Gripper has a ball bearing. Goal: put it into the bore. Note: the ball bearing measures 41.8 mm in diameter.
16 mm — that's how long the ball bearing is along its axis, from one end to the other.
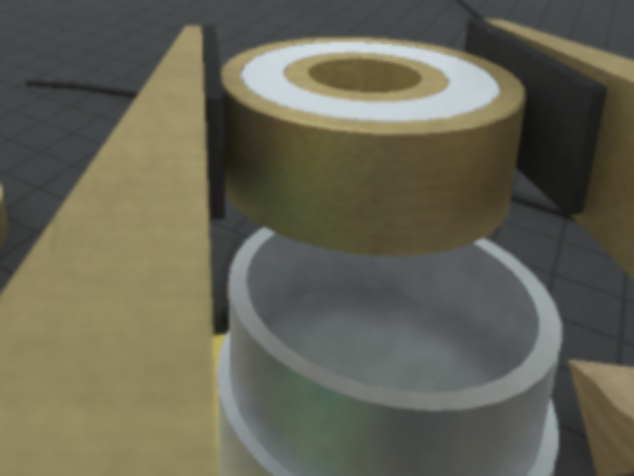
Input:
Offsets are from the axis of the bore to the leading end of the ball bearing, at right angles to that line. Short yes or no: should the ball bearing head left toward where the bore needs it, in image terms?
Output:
No

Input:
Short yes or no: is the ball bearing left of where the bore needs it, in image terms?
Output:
Yes

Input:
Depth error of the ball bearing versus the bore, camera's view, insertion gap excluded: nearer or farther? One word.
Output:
farther

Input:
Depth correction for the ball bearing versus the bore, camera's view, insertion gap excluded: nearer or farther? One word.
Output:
nearer

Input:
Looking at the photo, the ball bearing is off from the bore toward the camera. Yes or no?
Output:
No
